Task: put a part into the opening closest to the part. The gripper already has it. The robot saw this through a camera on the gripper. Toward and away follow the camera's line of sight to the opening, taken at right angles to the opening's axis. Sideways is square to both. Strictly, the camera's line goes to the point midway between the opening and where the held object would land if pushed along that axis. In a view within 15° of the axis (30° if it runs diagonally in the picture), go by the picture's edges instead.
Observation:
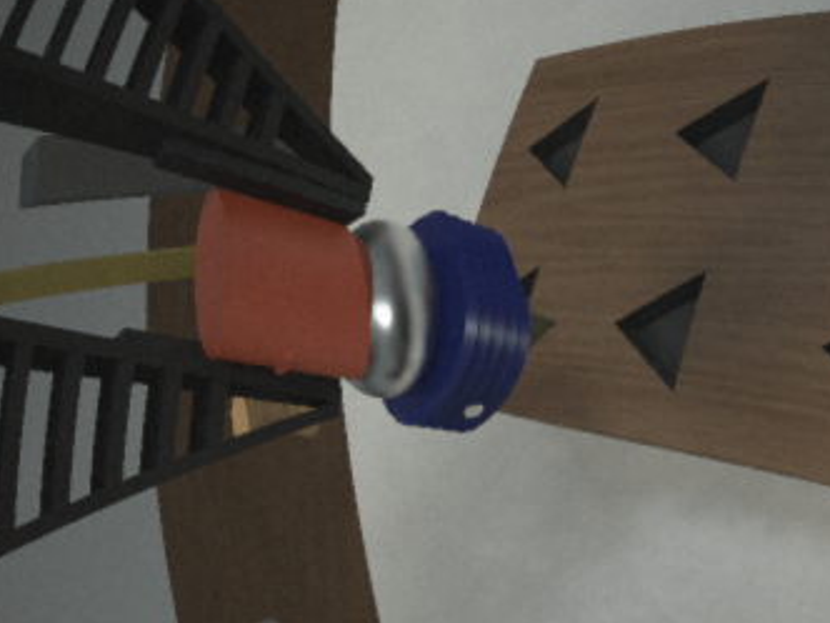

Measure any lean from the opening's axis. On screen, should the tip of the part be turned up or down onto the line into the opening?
down

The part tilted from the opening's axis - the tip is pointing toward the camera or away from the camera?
away

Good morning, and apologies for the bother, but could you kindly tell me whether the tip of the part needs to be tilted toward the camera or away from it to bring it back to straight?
Toward

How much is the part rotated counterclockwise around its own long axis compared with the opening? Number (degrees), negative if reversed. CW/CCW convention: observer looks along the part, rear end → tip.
-47

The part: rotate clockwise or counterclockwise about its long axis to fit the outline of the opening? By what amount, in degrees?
47 degrees counterclockwise

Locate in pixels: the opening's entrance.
(662, 327)

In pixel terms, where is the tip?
(501, 336)

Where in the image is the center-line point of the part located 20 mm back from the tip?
(392, 308)

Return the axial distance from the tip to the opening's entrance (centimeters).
3.59

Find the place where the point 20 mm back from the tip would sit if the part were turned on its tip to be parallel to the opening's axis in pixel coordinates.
(391, 301)

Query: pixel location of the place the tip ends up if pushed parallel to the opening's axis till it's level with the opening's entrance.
(654, 386)
